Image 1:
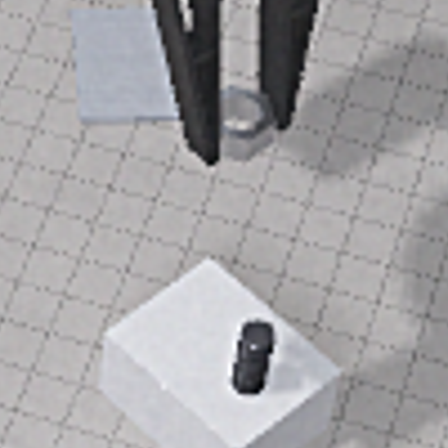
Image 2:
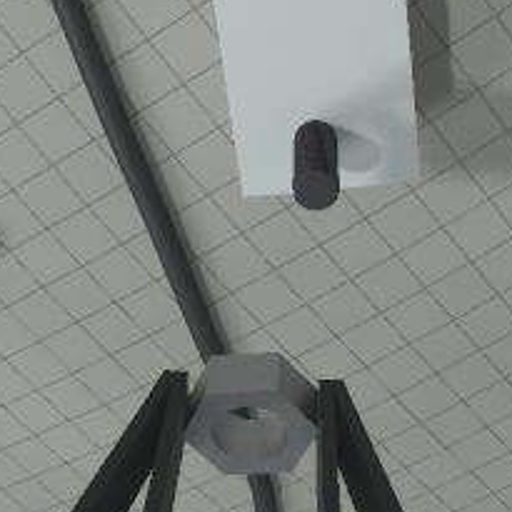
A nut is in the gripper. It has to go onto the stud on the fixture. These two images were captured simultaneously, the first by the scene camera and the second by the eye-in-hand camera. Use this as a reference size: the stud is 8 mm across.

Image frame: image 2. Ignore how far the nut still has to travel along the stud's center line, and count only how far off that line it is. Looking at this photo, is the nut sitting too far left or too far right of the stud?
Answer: It's sitting too far left.
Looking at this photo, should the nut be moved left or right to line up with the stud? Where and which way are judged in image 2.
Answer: It should be moved right.
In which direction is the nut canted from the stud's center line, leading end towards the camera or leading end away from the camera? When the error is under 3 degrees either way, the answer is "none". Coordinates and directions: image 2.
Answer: none
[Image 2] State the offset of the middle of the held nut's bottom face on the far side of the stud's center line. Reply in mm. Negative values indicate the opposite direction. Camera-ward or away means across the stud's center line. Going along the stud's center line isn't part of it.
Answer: -9
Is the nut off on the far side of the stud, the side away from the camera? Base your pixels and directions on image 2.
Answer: No
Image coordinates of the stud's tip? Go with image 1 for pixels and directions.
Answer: x=258, y=332
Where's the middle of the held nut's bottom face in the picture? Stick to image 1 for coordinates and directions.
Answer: x=235, y=135
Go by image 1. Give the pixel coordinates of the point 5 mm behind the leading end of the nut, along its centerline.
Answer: x=238, y=118
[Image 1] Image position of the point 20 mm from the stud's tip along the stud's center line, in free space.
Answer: x=269, y=277
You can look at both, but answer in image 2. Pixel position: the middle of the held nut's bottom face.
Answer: x=252, y=394
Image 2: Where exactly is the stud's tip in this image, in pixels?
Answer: x=316, y=192
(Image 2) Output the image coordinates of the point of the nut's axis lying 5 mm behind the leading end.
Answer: x=250, y=423
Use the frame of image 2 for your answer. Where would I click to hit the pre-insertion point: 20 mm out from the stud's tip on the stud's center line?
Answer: x=316, y=259
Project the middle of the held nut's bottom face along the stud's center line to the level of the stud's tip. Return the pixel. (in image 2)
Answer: x=271, y=142
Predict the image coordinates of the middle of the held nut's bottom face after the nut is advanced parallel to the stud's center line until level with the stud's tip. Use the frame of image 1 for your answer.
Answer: x=205, y=318
